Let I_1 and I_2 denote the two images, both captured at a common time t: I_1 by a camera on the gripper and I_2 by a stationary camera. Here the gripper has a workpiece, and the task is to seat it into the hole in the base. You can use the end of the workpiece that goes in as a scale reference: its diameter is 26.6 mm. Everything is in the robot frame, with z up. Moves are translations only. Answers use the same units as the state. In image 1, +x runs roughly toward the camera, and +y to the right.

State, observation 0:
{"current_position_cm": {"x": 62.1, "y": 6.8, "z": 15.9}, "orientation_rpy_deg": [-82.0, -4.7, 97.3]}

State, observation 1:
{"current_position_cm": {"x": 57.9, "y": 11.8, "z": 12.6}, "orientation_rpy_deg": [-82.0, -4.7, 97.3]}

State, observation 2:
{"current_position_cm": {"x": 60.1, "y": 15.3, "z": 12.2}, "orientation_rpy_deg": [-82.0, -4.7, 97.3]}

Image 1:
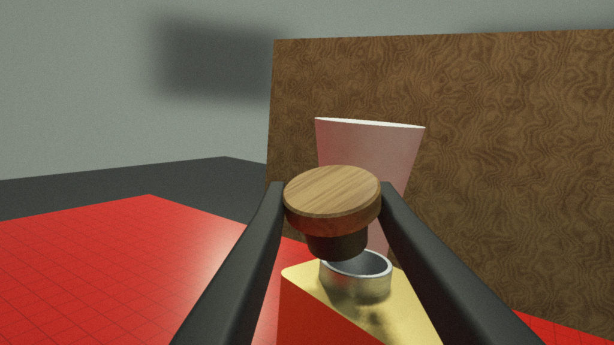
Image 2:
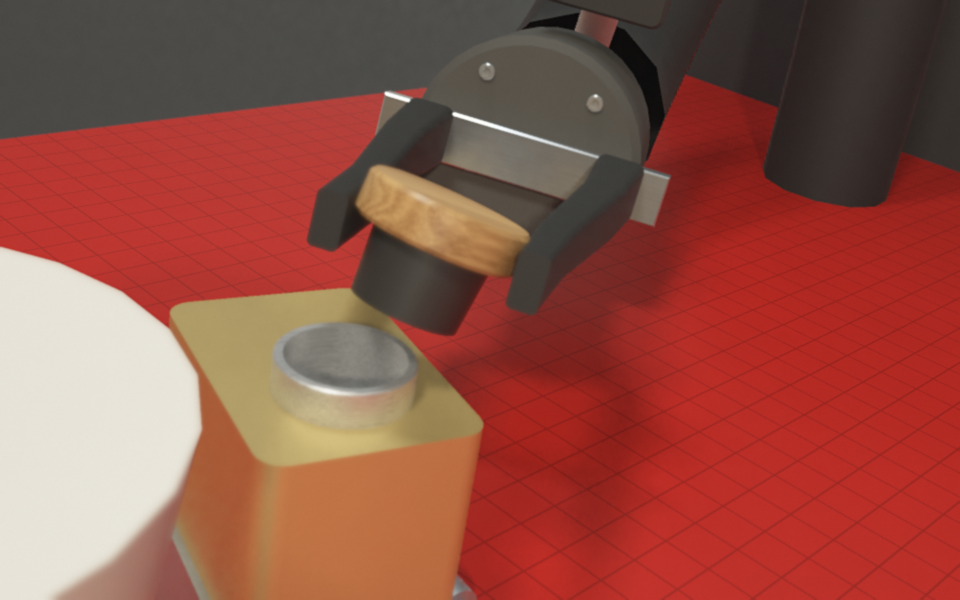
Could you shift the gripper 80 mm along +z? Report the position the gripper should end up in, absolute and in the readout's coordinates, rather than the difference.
{"x": 60.1, "y": 15.3, "z": 20.2}
